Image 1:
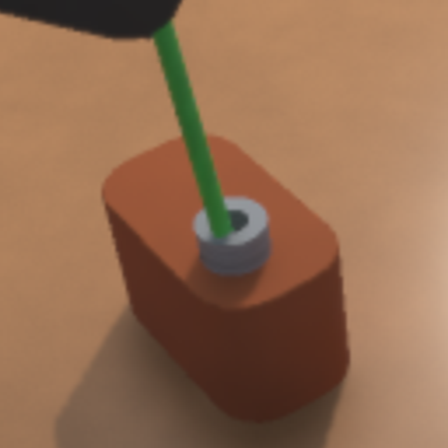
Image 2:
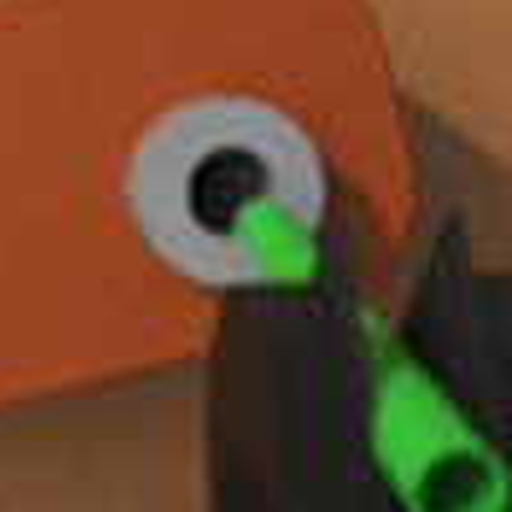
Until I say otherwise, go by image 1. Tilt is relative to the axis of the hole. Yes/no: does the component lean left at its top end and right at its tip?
yes
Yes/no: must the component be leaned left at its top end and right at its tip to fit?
no
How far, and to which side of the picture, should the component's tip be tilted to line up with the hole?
5° to the left
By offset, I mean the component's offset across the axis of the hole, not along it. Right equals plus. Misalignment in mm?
-2.0 mm
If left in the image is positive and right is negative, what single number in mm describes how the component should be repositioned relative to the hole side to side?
-2.0 mm
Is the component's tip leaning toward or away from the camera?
It's leaning toward the camera.
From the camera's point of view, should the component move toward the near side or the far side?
Toward the far side.
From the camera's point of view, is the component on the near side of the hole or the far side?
The near side.
